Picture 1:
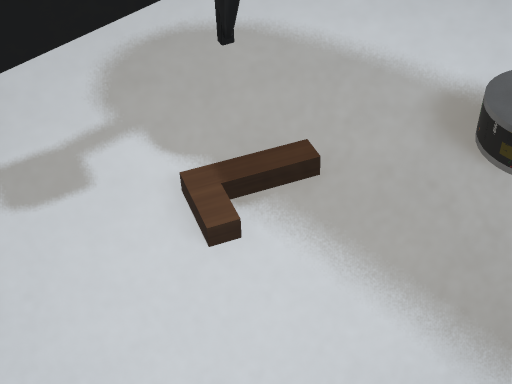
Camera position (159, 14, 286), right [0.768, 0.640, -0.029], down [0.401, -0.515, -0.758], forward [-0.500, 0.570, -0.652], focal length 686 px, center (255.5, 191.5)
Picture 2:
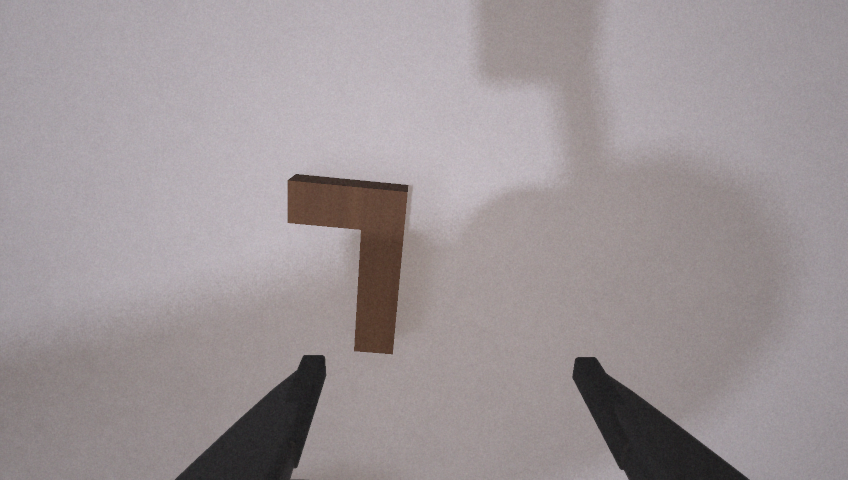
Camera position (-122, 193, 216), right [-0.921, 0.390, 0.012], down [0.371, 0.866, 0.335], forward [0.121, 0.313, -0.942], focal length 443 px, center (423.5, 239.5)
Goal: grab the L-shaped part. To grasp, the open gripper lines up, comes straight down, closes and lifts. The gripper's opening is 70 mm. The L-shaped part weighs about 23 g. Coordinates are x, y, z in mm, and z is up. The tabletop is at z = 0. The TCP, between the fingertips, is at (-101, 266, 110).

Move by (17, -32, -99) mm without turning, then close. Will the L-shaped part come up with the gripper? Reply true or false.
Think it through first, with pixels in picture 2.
Open fingertips: (304, 199) and (452, 201)
Their height above the table: 12 mm
Way in: a finger hits the L-shaped part at (300, 193).
Answer: false
